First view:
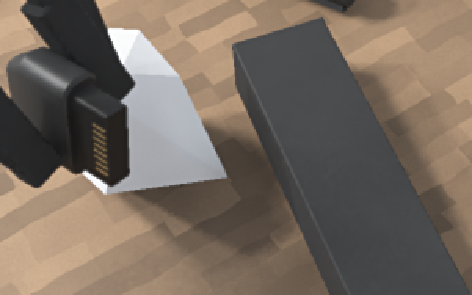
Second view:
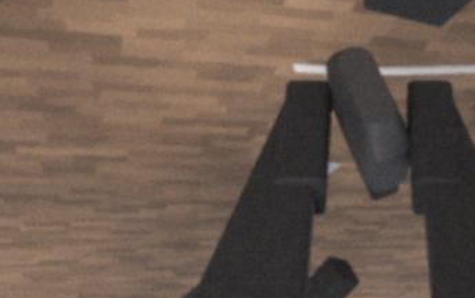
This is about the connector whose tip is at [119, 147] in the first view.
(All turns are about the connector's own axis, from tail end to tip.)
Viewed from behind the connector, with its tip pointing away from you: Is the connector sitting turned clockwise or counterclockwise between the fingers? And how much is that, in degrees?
counterclockwise, 22 degrees

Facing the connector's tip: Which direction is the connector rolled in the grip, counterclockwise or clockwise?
clockwise

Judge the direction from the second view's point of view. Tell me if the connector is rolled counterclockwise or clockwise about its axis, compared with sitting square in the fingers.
counterclockwise
